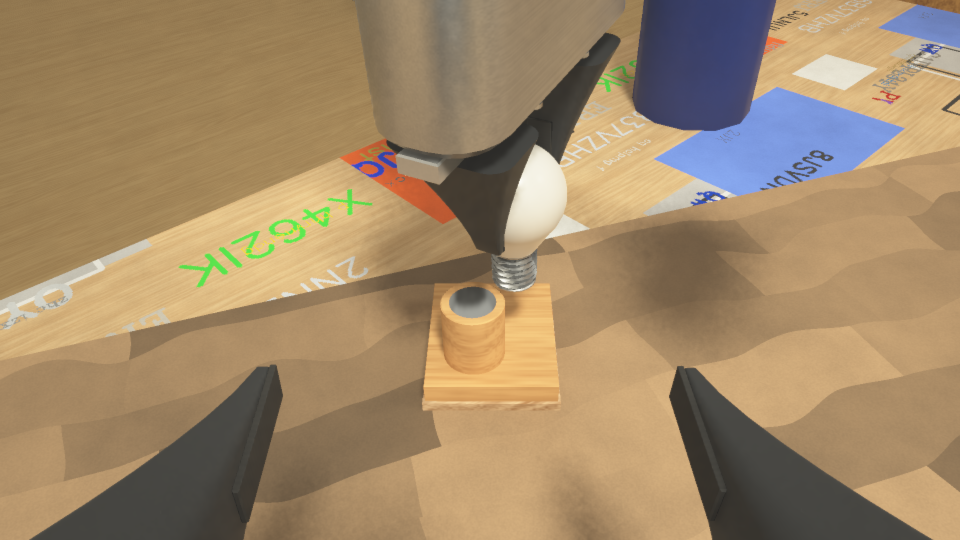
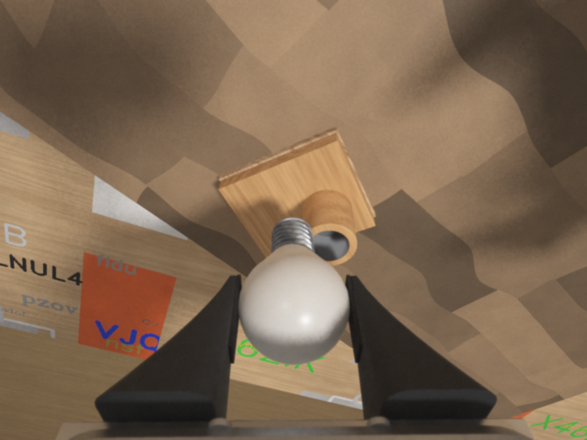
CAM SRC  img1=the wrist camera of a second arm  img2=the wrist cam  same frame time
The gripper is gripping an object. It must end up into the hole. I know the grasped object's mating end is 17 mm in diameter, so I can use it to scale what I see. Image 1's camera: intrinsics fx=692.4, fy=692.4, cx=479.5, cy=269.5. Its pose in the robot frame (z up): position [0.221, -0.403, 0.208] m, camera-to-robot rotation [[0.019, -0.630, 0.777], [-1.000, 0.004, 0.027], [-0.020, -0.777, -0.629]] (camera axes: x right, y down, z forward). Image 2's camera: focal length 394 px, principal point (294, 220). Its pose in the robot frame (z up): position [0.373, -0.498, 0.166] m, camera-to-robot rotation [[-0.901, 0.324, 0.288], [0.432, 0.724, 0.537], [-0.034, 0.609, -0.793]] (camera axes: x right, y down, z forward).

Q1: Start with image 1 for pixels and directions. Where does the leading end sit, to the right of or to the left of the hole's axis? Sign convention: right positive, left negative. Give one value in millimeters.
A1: 15.7
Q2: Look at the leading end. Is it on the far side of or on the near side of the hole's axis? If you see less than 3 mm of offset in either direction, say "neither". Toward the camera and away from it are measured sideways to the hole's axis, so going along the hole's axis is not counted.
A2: far side
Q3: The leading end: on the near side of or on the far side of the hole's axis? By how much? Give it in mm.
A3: far side, 9.7 mm
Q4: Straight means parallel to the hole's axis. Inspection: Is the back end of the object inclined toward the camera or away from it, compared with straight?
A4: The back end is inclined 2.8° toward the camera.
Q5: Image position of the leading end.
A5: (514, 278)
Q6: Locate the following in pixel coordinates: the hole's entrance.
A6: (472, 302)
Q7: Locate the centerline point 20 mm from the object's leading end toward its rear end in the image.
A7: (513, 236)
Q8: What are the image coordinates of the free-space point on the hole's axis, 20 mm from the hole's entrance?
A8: (471, 259)
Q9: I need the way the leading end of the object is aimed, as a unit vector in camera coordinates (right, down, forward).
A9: [0.04, 0.74, 0.67]
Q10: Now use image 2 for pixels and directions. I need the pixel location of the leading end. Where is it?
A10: (292, 232)
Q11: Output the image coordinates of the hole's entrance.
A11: (329, 246)
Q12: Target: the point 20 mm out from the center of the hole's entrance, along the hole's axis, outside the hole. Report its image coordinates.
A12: (330, 280)
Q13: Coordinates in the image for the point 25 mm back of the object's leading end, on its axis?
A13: (293, 276)
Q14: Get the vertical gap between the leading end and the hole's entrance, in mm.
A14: 3.2 mm
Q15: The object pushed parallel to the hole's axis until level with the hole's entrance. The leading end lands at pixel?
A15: (292, 227)
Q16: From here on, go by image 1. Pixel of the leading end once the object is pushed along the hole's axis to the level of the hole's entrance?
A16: (514, 284)
